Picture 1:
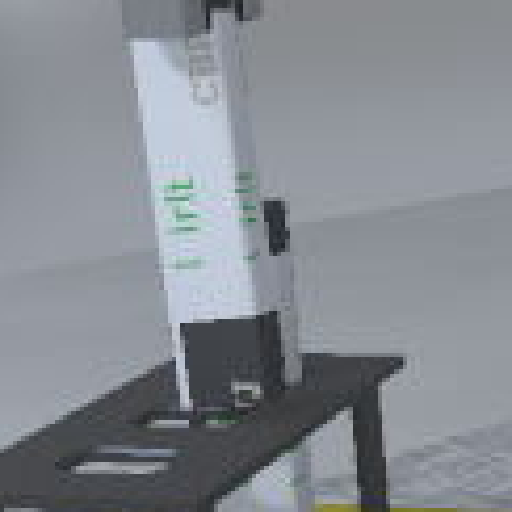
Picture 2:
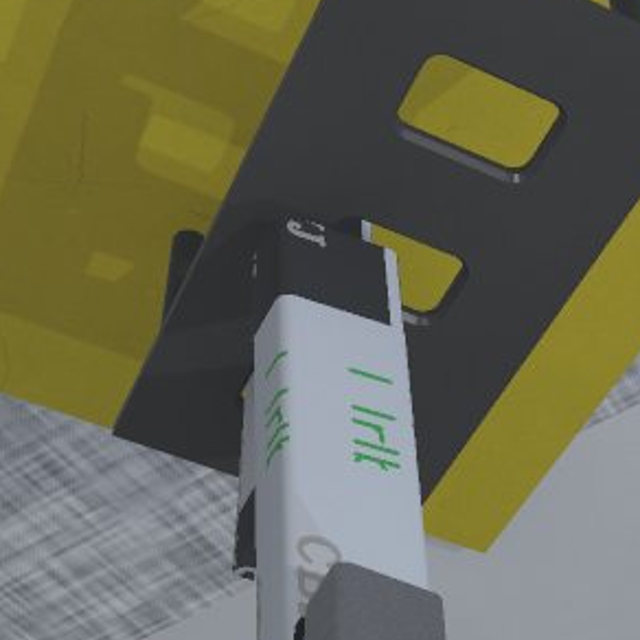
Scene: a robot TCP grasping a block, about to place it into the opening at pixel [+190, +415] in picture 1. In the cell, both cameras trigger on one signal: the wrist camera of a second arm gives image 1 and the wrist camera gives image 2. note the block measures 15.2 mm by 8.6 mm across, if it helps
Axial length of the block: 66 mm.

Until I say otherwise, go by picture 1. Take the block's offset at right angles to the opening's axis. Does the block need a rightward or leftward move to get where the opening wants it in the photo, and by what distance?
Leftward, 7.1 mm
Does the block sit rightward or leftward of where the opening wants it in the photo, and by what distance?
Rightward, 7.1 mm
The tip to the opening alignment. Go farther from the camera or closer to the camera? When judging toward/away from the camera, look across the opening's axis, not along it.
Farther
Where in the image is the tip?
x=235, y=401
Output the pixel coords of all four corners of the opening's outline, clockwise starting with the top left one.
x=127, y=423, x=157, y=405, x=251, y=407, x=223, y=425
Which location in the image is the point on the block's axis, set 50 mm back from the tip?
x=189, y=72
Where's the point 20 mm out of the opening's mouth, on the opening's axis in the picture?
x=177, y=285
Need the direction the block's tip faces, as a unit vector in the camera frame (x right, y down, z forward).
[0.14, 0.99, -0.05]
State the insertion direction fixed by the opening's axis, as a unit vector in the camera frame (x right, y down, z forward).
[0.09, 0.99, 0.05]
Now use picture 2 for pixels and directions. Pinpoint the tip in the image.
x=325, y=258
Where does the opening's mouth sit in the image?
x=388, y=272
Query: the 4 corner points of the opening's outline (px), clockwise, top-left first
x=342, y=215, x=469, y=266, x=431, y=325, x=307, y=278
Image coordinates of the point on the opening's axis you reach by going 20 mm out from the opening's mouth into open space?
x=391, y=384
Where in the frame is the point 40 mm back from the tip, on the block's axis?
x=340, y=534
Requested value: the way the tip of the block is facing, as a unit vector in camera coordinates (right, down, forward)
[-0.07, -0.78, 0.62]
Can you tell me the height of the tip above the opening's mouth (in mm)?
2.4 mm
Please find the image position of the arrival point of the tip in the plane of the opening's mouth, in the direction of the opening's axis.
x=325, y=245
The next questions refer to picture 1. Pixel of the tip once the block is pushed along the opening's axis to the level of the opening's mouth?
x=237, y=417
